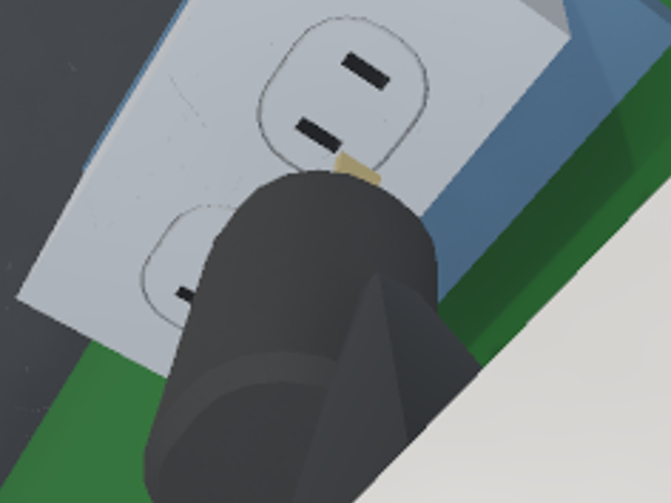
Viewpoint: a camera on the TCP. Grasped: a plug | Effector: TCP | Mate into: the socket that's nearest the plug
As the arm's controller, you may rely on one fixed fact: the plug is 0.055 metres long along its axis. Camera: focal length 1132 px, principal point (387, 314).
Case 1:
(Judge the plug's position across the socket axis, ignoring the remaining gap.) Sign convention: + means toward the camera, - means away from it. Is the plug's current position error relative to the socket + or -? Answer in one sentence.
The error is -.

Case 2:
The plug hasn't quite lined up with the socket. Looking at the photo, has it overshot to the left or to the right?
It has overshot to the right.

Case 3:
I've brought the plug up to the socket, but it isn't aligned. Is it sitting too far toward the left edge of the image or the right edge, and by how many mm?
The right edge, 1.0 mm

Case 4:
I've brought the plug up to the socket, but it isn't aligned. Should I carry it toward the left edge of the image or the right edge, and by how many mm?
The left edge, 1.0 mm
